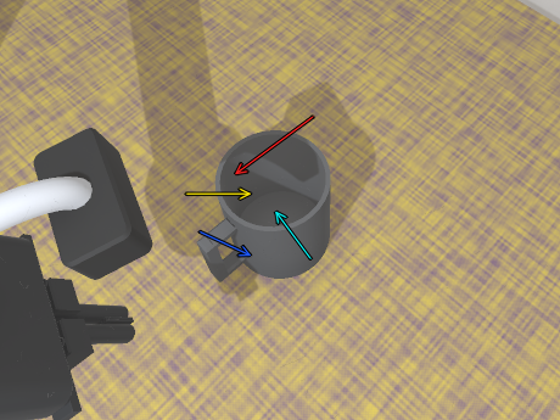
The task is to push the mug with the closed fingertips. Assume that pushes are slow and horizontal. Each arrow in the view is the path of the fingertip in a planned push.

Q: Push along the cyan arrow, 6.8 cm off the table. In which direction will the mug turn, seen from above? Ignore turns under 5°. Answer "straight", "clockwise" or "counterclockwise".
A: straight
